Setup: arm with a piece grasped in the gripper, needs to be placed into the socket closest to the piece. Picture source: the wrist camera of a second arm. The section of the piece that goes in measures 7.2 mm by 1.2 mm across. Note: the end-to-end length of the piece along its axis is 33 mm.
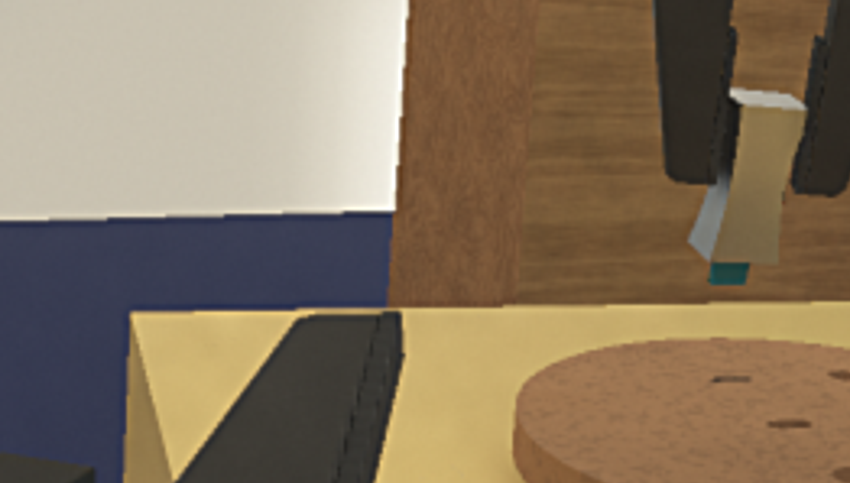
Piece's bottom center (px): (726, 284)
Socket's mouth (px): (731, 379)
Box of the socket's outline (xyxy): [708, 377, 753, 381]
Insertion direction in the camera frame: [-0.10, 0.98, 0.15]
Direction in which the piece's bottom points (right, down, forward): [-0.20, 0.95, 0.26]
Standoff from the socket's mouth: 17.1 mm
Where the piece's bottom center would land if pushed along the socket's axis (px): (716, 380)
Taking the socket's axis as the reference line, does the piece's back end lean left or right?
Right
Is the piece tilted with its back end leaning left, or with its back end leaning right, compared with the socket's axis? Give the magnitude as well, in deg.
6° right
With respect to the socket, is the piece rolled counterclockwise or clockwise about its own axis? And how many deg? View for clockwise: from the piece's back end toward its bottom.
Hard to tell from this view: probably between 17° clockwise and 20° counterclockwise. A closer look or another angle would help.
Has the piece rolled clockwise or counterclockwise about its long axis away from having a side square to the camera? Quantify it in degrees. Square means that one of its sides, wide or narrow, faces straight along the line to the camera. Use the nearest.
Can't tell exactly from this view: probably between 1° counterclockwise and 37° counterclockwise. A closer look or another angle would help.
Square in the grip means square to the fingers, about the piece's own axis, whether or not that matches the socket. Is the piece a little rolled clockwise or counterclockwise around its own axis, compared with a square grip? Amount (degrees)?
Hard to tell from this view: somewhere between 7° clockwise and 29° counterclockwise. A closer look or another angle would help.
